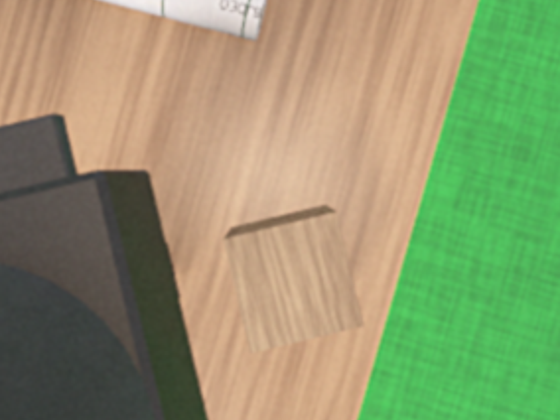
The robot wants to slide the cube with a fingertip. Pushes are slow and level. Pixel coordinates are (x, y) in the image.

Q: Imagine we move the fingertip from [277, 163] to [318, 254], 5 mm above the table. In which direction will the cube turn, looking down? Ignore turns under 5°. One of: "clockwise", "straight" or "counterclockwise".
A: clockwise
